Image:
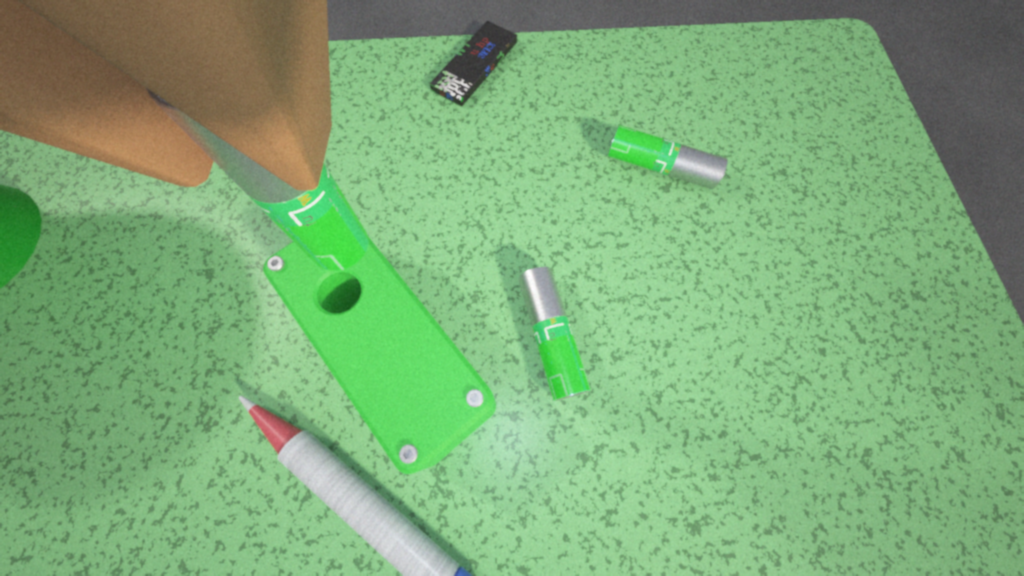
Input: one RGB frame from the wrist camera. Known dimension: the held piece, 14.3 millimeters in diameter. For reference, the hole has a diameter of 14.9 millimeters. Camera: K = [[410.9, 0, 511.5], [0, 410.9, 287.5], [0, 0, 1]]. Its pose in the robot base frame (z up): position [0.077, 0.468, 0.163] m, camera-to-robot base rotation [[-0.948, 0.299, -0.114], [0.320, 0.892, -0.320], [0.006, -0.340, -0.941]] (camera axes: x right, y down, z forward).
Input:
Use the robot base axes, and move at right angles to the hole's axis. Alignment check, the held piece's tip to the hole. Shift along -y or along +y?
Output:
-y
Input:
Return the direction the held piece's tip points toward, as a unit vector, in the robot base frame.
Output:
[0.03, 0.03, -1.00]
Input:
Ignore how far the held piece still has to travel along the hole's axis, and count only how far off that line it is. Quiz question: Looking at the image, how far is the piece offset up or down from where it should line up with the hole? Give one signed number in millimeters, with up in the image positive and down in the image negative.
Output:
-1.7 mm
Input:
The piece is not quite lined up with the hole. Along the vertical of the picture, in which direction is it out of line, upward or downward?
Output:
Downward
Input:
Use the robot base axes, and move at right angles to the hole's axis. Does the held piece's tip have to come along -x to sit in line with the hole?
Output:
no
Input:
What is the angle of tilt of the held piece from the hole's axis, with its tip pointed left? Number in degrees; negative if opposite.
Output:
1
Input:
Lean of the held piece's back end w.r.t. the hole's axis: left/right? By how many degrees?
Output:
right, 1°
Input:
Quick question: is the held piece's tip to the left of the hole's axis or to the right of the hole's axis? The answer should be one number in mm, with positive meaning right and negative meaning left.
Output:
16.0
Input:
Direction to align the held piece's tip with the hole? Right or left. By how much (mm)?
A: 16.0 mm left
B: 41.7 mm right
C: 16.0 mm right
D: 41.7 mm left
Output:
A
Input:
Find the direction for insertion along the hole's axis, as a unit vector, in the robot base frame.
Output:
[0.00, 0.00, -1.00]
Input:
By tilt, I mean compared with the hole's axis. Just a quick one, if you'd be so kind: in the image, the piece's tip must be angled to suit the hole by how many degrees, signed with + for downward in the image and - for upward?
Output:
-2°
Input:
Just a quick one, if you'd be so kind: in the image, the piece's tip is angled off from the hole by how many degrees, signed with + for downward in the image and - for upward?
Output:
+2°
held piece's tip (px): [339, 244]
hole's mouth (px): [338, 291]
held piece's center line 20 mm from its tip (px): [302, 197]
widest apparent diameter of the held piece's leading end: 61 px
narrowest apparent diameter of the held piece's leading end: 50 px
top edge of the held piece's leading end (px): [343, 219]
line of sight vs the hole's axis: 29°
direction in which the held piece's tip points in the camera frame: [-0.02, 0.37, 0.93]
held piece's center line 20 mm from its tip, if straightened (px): [300, 200]
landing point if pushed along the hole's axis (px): [385, 296]
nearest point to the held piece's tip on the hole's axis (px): [275, 238]
